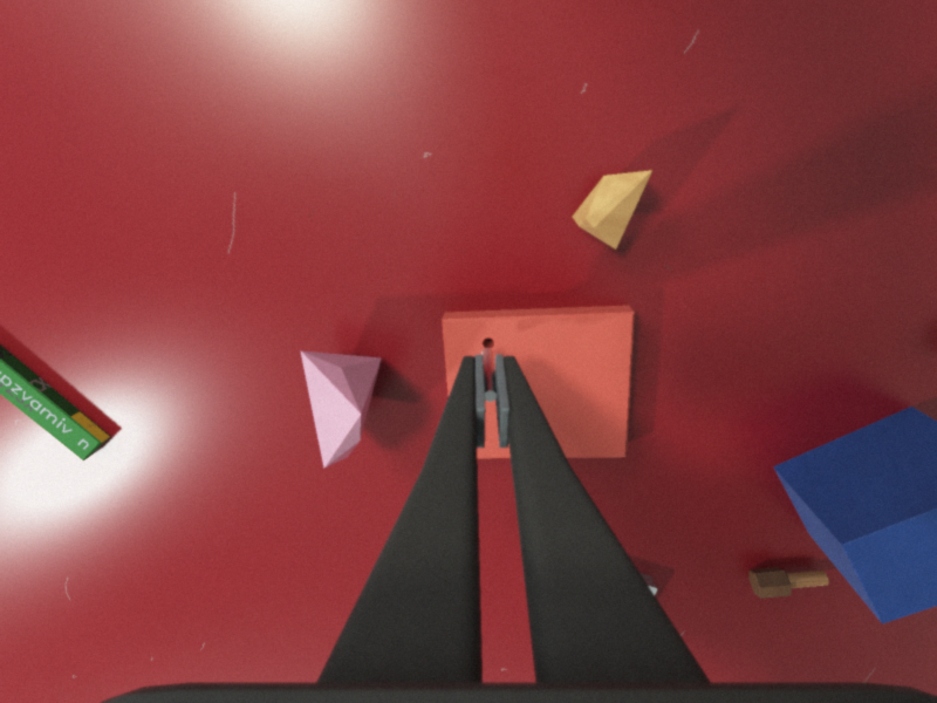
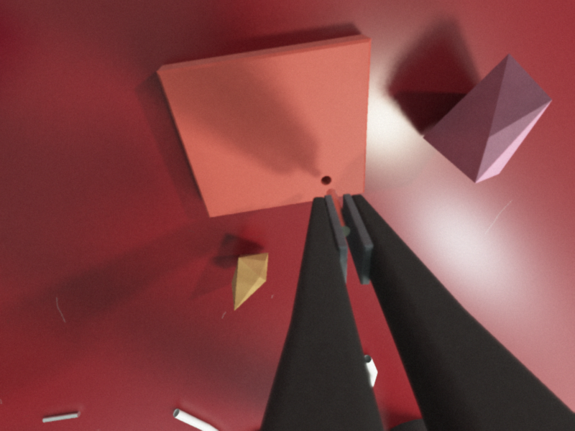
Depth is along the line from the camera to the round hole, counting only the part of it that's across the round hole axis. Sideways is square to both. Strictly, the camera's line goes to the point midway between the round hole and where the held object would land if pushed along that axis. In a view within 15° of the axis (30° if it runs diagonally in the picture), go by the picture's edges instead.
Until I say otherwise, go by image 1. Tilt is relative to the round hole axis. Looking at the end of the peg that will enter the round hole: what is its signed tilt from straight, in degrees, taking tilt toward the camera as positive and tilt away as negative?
7°
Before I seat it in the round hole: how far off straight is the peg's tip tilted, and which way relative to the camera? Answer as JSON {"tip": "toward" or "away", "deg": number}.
{"tip": "toward", "deg": 7}
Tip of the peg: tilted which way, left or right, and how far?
5° to the left
